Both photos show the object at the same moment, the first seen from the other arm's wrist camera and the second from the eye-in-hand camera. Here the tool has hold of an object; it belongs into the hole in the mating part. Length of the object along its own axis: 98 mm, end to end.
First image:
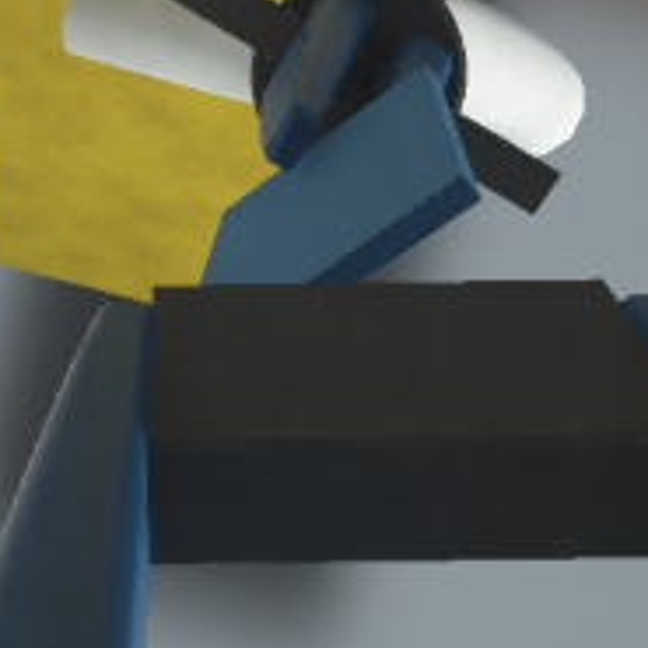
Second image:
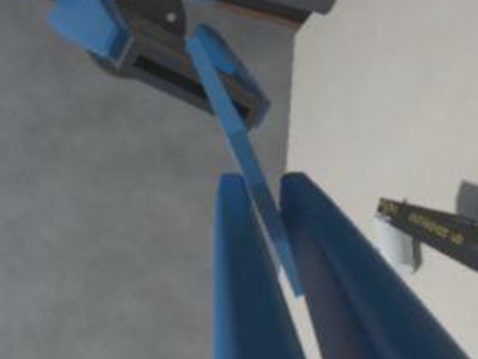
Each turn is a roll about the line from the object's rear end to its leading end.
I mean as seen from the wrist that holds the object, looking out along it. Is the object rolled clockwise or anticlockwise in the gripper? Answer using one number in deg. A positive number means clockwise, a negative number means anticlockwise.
-23
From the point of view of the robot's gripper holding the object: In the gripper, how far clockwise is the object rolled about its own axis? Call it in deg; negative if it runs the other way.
-23
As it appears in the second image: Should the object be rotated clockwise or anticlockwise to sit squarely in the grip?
Clockwise
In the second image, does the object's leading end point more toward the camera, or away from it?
Away
